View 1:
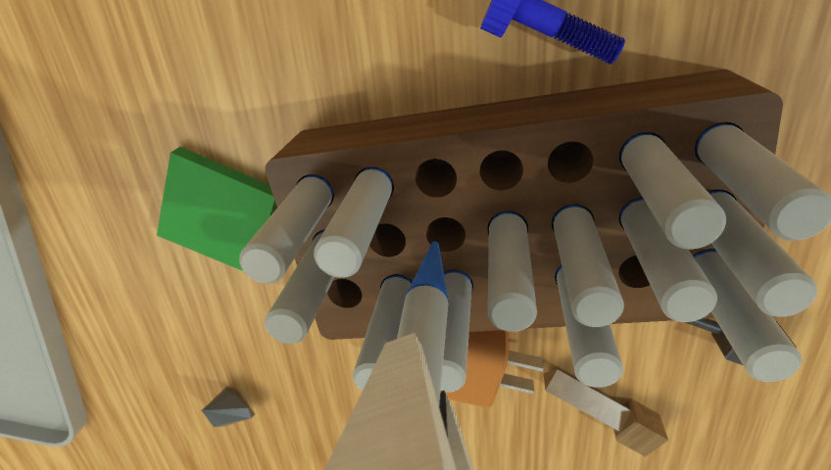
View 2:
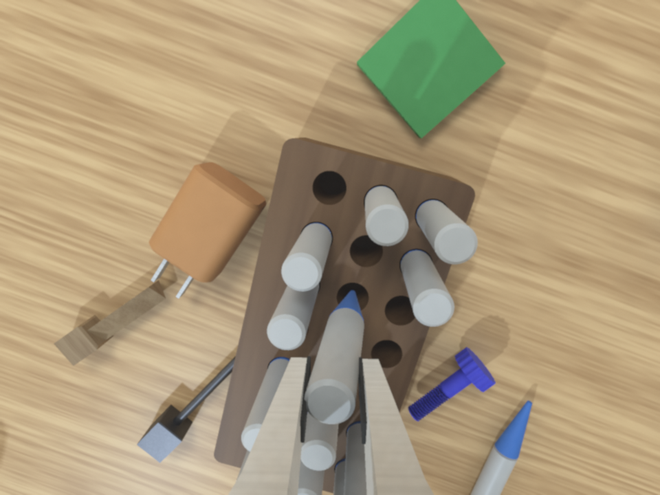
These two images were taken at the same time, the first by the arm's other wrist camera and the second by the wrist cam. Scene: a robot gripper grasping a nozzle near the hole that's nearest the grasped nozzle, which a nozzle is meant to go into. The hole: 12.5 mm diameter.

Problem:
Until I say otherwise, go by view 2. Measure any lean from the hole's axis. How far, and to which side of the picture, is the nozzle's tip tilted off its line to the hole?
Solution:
3° to the right
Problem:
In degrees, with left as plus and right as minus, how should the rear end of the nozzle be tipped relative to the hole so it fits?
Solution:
-3°
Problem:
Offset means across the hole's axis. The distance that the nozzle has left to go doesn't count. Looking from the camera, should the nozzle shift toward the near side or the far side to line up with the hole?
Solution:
Far side
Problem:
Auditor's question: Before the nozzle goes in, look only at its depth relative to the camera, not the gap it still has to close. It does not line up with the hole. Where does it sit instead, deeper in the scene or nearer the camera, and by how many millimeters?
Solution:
Nearer the camera, 3.3 mm
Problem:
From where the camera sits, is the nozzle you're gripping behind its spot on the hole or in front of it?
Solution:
In front
